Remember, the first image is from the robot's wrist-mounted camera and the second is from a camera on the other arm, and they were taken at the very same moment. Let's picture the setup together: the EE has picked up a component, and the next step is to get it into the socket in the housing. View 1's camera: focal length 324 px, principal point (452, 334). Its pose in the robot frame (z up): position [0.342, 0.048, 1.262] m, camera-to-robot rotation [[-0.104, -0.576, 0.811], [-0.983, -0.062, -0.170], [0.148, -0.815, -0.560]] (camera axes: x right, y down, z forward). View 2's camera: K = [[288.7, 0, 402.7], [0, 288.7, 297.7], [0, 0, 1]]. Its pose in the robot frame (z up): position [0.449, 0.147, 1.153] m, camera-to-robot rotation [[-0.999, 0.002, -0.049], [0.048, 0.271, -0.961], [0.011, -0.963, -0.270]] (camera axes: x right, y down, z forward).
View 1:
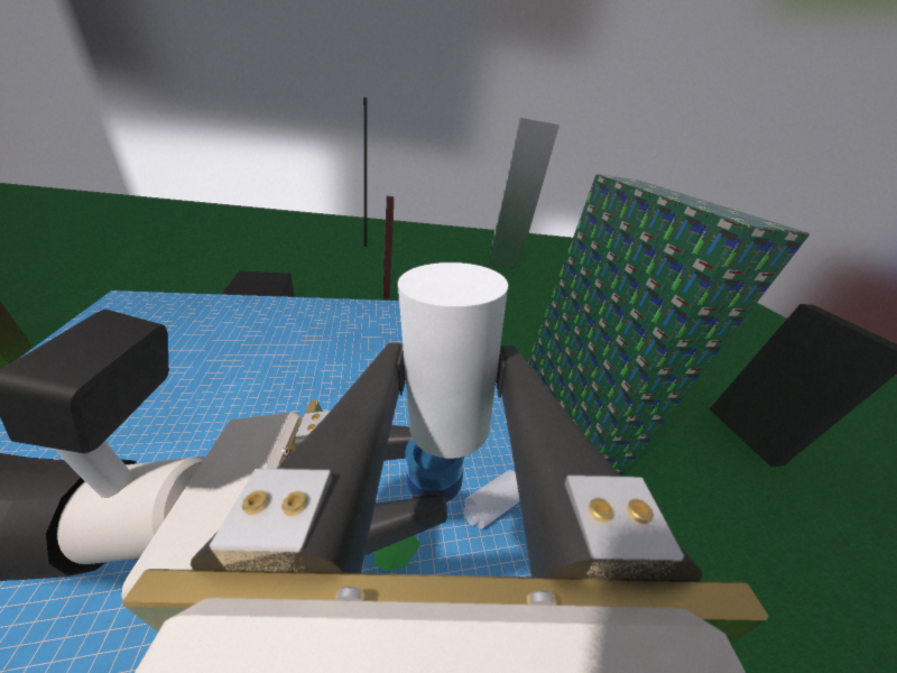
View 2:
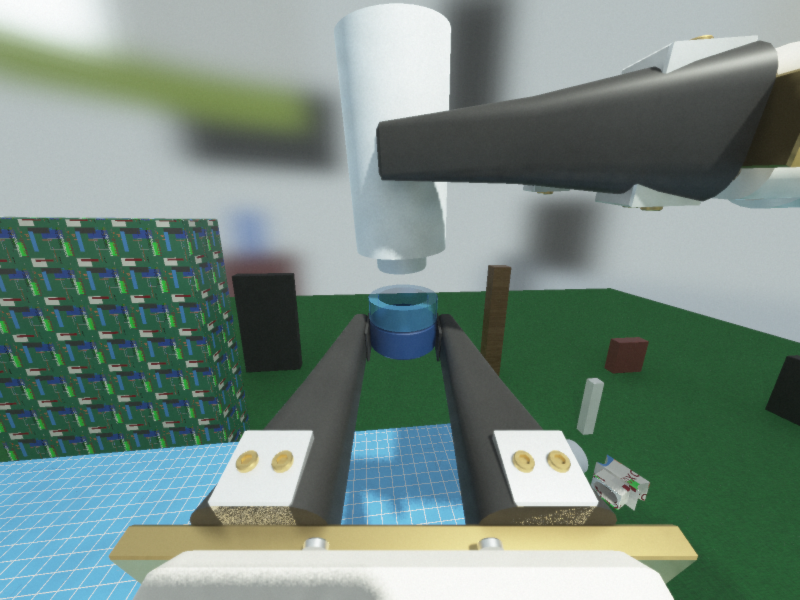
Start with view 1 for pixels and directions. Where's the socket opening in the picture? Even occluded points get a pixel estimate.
(435, 451)
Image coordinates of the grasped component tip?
(449, 436)
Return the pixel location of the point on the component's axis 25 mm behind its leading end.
(450, 398)
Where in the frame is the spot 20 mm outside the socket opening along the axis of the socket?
(435, 425)
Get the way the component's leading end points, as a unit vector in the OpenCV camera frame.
[-0.02, 0.85, 0.53]
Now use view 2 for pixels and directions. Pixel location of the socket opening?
(403, 295)
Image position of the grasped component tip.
(402, 267)
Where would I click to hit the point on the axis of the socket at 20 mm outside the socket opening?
(403, 251)
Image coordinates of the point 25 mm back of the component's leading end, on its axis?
(399, 209)
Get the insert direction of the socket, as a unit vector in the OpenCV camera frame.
[0.00, 0.93, 0.38]
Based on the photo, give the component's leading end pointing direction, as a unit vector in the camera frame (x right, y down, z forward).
[0.04, 0.92, 0.39]
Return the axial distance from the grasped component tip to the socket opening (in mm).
11.1
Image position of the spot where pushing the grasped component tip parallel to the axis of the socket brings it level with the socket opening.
(402, 290)
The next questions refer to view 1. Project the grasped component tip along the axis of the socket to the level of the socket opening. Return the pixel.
(448, 450)
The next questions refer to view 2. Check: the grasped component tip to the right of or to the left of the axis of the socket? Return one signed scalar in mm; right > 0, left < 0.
-0.5
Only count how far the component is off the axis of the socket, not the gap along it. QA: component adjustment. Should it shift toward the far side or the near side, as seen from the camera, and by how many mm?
Near side, 7.0 mm
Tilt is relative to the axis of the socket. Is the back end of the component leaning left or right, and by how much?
Left, 2°
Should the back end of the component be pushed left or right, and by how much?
Right, 2°
